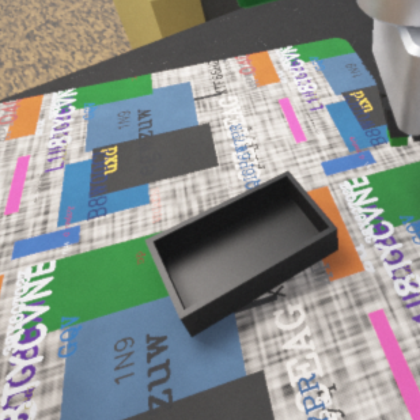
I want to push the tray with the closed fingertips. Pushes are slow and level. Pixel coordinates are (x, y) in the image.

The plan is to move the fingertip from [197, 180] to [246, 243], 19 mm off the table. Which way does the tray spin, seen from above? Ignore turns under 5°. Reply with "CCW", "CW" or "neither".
neither
